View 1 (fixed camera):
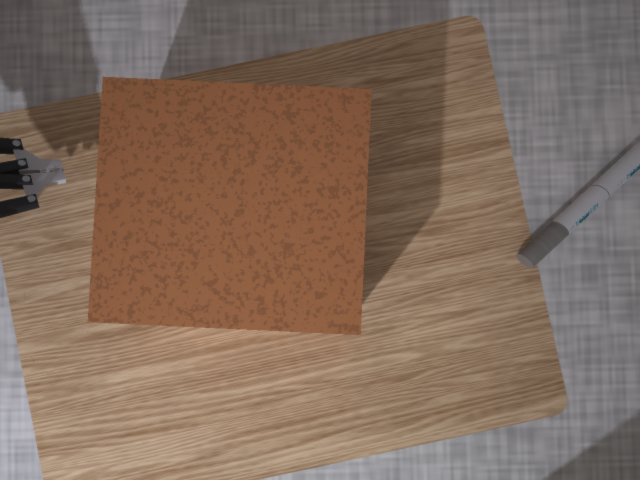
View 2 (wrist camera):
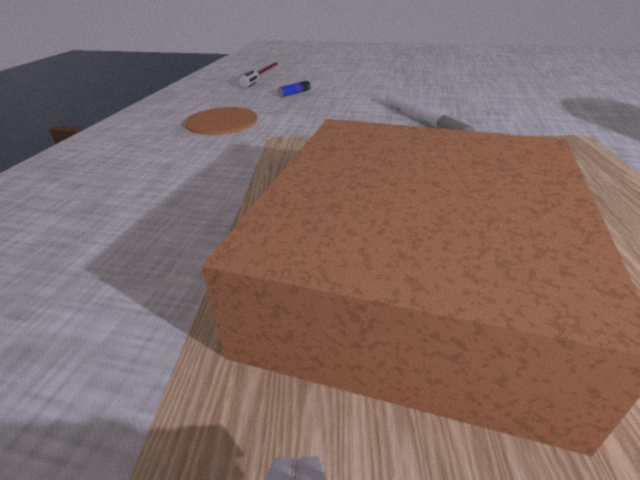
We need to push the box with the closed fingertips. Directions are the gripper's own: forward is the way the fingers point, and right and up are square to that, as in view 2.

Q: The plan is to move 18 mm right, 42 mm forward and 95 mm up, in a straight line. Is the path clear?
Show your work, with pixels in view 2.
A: Path of the gripper's tip: (297, 470) to (335, 203)
Height above the table: 26 mm to 78 mm
After 52 mm, a finger hits the box at (337, 307).
Answer: No

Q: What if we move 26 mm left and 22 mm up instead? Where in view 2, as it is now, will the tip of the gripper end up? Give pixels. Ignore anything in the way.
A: (218, 409)
